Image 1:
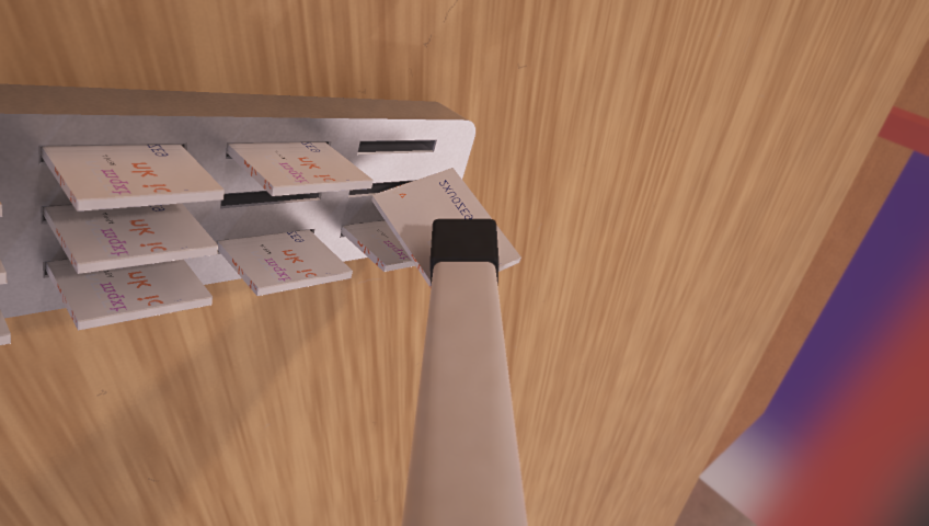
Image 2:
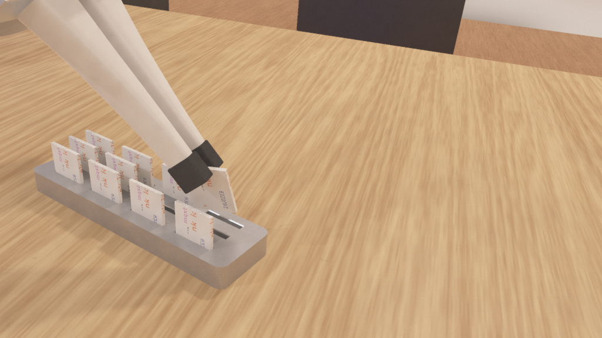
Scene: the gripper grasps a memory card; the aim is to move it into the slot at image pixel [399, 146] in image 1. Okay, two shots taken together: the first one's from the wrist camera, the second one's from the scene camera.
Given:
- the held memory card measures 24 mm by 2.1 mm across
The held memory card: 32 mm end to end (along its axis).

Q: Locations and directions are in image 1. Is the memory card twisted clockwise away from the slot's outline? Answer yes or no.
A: No
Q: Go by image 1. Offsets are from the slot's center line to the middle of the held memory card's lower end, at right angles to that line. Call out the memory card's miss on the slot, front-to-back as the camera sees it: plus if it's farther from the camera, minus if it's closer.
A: +2.2 mm
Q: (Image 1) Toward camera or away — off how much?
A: 2.2 mm away from the camera.
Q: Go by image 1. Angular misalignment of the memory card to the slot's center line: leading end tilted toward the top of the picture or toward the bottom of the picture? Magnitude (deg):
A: 16° up
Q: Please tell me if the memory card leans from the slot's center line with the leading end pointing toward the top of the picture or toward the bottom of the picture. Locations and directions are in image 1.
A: Up
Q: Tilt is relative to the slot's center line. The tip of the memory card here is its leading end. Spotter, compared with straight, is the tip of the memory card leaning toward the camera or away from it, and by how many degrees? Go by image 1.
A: Toward the camera, 10°
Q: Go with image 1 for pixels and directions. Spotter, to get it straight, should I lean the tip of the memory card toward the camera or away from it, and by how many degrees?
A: Away from the camera, 10°
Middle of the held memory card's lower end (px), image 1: (413,183)
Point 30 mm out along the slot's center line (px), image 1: (474,199)
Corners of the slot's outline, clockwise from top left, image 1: (361,142), (435,141), (433,150), (358,153)
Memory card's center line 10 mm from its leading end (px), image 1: (433,211)
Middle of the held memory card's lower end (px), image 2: (216,209)
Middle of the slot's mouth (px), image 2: (223,219)
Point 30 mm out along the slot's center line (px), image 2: (224,172)
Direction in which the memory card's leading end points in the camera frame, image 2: [0.08, 0.71, 0.70]
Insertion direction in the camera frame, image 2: [-0.08, 0.87, 0.48]
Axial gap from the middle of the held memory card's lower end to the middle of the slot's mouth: 0.0094 m
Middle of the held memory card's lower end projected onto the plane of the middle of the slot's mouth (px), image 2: (215,223)
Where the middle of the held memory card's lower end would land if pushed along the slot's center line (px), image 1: (392,167)
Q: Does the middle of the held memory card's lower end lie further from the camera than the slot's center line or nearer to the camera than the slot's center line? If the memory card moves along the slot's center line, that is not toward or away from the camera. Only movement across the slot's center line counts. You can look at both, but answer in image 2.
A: Nearer
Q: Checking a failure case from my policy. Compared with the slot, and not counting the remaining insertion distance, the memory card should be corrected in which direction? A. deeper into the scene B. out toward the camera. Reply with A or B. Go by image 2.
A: A
